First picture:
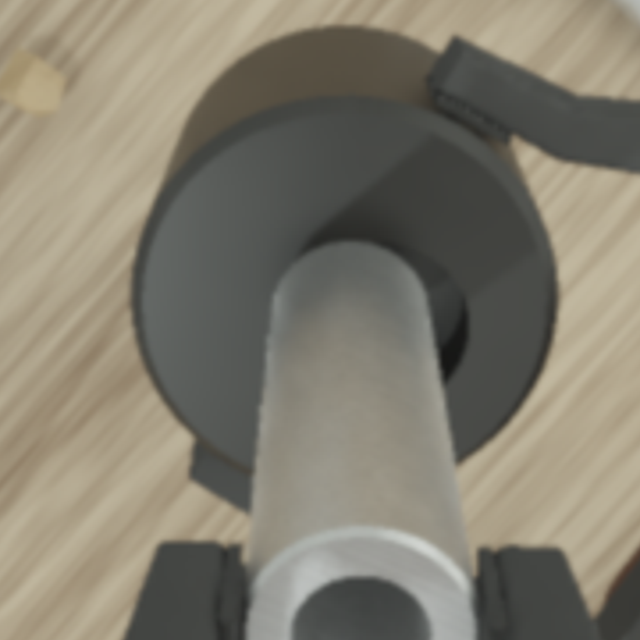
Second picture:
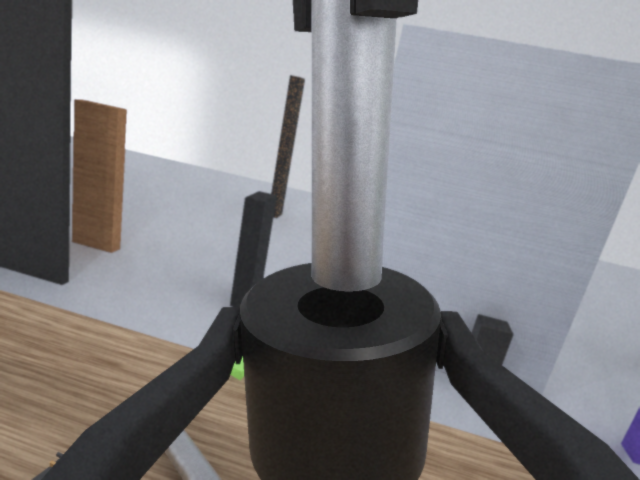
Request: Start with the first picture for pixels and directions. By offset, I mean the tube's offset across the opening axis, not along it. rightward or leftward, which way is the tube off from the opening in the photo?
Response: leftward
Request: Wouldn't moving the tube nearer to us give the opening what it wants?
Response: No
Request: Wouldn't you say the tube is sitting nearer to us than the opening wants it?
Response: Yes
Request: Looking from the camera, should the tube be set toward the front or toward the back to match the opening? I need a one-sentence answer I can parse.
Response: It should be set toward the back.
